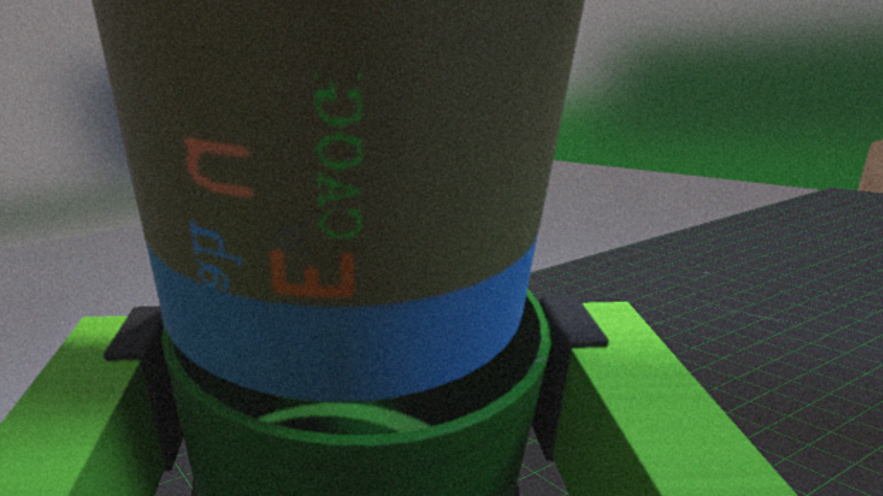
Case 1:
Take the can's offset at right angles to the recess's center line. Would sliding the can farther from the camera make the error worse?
No

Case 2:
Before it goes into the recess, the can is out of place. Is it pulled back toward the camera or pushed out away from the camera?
Pulled back

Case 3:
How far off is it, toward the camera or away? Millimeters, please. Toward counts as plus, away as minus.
+1.0 mm

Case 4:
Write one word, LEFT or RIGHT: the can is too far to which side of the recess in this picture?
LEFT

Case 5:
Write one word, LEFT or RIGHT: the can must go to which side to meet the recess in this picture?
RIGHT
